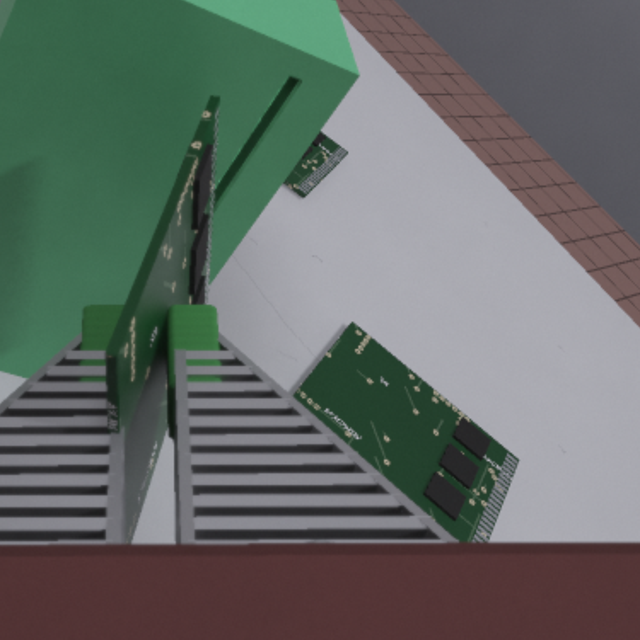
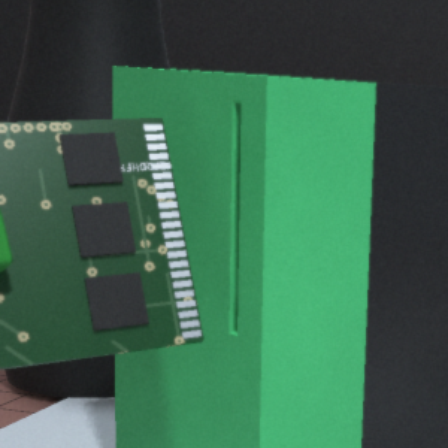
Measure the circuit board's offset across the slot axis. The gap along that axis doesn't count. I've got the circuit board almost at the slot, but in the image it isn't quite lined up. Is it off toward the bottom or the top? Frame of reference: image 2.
bottom
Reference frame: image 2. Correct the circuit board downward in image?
No
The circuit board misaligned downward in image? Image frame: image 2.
Yes
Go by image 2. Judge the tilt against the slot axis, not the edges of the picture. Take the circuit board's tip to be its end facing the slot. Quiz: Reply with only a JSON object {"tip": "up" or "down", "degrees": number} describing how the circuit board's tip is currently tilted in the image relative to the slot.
{"tip": "up", "degrees": 2}
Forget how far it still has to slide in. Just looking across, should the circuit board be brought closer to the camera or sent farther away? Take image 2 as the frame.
closer
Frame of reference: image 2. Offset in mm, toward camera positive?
-4.6 mm
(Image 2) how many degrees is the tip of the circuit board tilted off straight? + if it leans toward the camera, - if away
+15°
